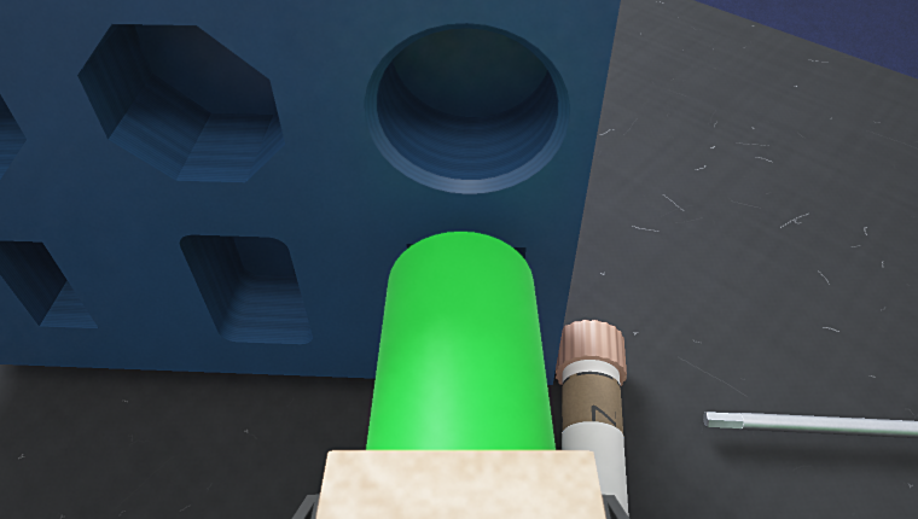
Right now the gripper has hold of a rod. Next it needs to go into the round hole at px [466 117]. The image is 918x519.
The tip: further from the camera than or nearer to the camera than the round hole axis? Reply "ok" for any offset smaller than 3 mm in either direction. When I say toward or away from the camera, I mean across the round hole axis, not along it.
Further

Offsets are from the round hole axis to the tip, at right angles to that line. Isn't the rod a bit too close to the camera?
No

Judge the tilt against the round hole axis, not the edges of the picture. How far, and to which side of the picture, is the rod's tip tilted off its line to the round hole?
2.2° to the left

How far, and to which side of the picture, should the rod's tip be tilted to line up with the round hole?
2.2° to the right

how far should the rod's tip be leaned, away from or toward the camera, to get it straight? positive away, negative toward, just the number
-8.3°

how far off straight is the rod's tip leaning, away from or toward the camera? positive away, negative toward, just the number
+8.3°
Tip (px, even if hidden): x=460, y=283
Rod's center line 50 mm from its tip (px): x=460, y=497
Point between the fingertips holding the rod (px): x=460, y=505
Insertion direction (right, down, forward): [0.05, -0.71, 0.70]
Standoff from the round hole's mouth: 9.2 mm
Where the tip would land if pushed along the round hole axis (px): x=462, y=251
